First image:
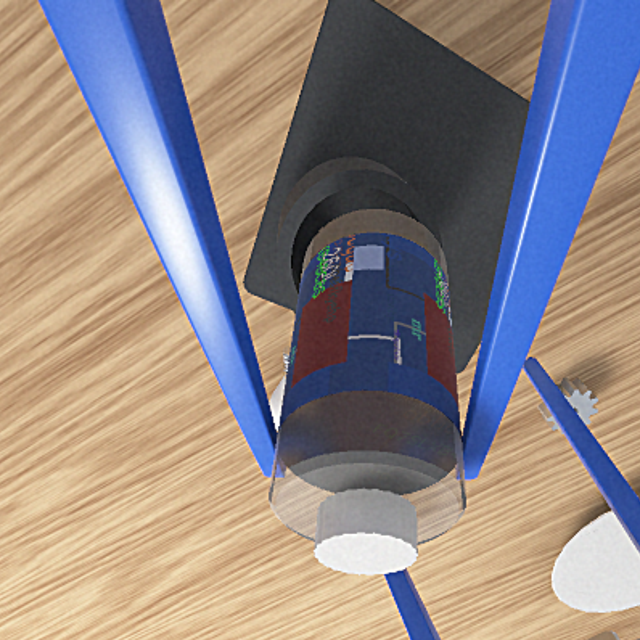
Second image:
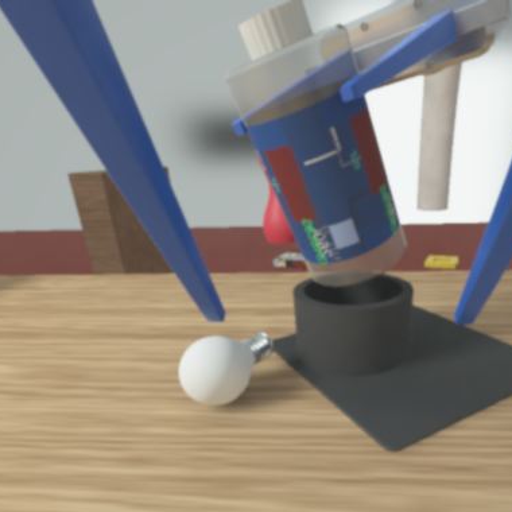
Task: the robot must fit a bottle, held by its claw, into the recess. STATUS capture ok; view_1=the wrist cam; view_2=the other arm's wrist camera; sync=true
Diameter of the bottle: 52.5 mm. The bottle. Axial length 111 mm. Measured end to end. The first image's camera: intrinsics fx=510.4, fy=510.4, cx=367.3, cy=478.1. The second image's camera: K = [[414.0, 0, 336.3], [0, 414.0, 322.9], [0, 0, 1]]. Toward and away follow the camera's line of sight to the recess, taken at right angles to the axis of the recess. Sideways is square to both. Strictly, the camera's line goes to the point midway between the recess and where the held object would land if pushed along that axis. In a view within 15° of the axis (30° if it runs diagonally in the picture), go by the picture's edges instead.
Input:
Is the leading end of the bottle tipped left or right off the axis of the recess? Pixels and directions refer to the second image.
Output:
Right
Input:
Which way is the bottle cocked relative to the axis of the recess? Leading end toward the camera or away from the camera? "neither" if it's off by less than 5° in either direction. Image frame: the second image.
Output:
Away
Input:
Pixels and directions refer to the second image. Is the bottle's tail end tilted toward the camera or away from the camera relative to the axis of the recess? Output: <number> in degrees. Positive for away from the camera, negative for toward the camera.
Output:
-13
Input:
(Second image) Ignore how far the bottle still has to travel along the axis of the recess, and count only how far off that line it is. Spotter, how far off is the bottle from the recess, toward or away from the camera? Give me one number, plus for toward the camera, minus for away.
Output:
+1.0 mm
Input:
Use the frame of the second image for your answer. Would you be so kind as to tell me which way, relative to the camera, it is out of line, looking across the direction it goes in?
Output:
Toward the camera
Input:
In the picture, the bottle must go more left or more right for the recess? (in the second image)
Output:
More left
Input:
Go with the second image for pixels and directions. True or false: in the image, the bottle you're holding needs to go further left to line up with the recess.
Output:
True
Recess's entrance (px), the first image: (360, 265)
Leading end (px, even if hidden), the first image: (374, 275)
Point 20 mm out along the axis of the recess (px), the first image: (367, 281)
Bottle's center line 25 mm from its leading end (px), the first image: (373, 321)
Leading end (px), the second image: (358, 260)
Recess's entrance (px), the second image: (352, 288)
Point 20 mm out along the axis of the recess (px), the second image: (352, 252)
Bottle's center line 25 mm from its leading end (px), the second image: (343, 217)
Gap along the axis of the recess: 15.7 mm
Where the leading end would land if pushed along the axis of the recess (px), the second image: (358, 288)
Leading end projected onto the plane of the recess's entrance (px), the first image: (369, 263)
